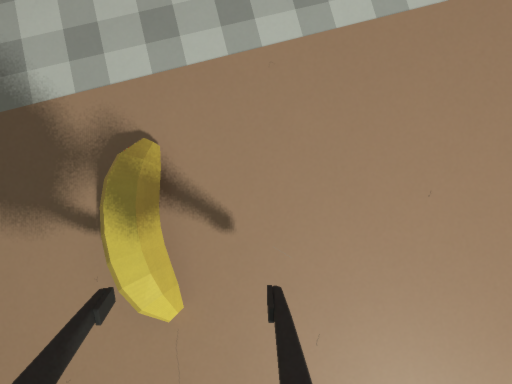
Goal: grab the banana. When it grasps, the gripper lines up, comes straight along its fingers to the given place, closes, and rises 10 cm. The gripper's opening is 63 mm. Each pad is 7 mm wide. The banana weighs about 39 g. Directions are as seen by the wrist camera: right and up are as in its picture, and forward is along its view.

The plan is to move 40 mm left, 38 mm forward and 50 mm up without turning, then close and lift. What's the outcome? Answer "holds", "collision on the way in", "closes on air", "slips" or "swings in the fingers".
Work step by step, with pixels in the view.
Open fingertips: [68, 176] and [188, 175]
Their height above the table: 8 mm
Way in: clear.
The fingers overlap it by 21 mm from their tips.
Width at the pads: 28 mm
Once gripped, the pads press on it head-on.
Weight: about 39 g
Center of mass: [137, 229]
The pads can hold that.
Answer: holds

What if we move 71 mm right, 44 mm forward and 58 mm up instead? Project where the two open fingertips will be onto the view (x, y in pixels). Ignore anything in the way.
[279, 162] and [395, 161]

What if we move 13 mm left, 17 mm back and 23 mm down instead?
[61, 368] and [233, 366]
